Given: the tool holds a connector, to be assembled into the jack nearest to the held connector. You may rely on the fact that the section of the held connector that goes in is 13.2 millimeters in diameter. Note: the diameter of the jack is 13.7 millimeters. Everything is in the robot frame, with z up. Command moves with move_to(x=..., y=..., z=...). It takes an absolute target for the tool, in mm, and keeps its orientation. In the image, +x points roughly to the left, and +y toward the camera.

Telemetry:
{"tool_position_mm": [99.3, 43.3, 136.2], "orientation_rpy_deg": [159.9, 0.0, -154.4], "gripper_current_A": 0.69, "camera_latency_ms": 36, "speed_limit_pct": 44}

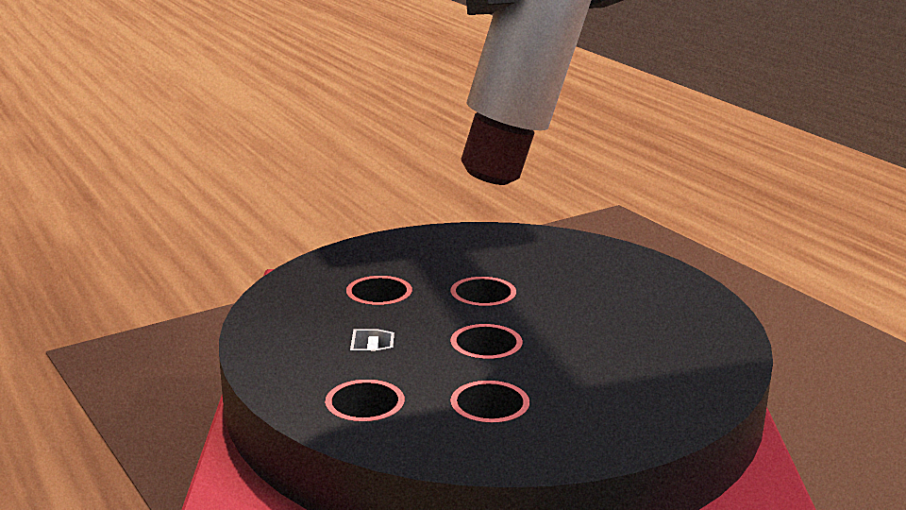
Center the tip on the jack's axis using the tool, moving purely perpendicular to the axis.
move_to(x=98.4, y=45.2, z=136.2)
